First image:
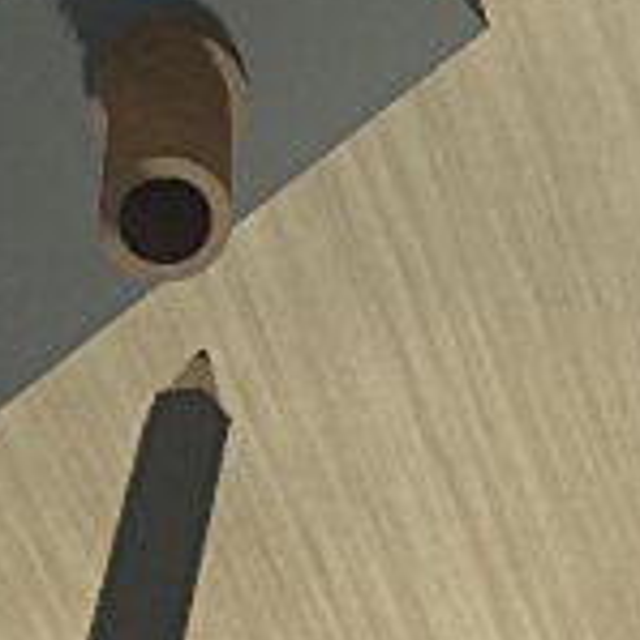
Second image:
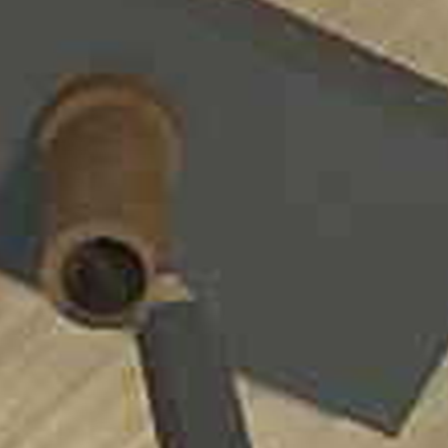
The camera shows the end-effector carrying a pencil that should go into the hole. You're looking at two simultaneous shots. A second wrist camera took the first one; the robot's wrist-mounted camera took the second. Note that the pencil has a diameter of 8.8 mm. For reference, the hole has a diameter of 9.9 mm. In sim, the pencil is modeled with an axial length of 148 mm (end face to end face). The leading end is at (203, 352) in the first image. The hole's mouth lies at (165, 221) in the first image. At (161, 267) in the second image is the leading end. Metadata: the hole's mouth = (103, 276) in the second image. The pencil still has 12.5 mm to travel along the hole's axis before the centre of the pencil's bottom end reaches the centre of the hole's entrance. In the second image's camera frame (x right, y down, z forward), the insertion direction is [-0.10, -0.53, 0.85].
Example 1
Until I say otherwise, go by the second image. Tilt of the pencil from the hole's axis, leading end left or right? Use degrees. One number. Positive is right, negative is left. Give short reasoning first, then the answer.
Leading end at (161, 267)
30 mm back along its center line: (199, 423)
If it were straight, that would be at (160, 406)
The difference has a component of 40.4 px right
At about 10.39 px/mm, that's 40.4 / 10.39 = 3.9 mm
Its back end leans asin(3.9 / 30) = 7° that way, so its leading end points left
Final answer: -7
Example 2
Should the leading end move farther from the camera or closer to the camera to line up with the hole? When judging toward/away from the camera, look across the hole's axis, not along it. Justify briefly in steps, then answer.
The second image: leading end at (161, 267), hole at (103, 276)
The first image: leading end at (203, 352), hole at (165, 221)
Let g be the gap along the axis, d the offset away from the second image's camera, and s the offset to the right in the second image
s ≈ 6.3 mm
In the second image it looks -1.4 mm out along the axis: 0.45 g + 0.89 d - 0.02 s = -1.4
In the first image it looks 13.0 mm out along the axis: 0.39 g - 0.38 d + 0.84 s = 13.0
Solving: g = 12.3 mm, d = -7.7 mm
Final answer: farther
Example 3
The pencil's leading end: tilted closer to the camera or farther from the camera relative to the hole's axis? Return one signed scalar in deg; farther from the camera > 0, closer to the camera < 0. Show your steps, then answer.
Leading end at (161, 267)
30 mm back along its center line: (199, 423)
If it were straight, that would be at (160, 406)
The difference has a component of 17.4 px farther from the camera
At about 8.96 px/mm, that's 17.4 / 8.96 = 1.9 mm
Its back end leans asin(1.9 / 30) = 4° that way, so its leading end points closer to the camera
Final answer: -4
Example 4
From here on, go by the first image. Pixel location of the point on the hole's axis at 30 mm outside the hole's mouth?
(160, 346)
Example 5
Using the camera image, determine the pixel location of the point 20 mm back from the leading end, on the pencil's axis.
(177, 460)
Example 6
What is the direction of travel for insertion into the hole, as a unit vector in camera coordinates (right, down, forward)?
[0.09, -0.54, 0.84]
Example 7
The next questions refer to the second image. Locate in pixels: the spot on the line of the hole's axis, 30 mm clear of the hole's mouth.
(96, 408)
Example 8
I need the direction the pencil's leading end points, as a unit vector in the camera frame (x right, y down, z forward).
[-0.22, -0.58, 0.79]
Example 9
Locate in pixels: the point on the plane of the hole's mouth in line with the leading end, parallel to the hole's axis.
(161, 217)
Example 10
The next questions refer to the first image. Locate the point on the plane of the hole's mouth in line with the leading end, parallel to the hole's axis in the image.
(203, 301)
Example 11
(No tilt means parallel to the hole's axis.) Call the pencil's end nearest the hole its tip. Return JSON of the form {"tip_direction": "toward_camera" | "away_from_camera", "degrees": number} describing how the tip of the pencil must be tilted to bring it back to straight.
{"tip_direction": "away_from_camera", "degrees": 5}
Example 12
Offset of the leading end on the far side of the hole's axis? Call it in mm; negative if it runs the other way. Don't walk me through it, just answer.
9.0
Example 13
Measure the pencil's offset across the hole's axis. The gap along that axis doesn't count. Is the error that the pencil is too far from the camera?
Yes
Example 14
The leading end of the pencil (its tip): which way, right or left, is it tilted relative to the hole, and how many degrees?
Right, 7°
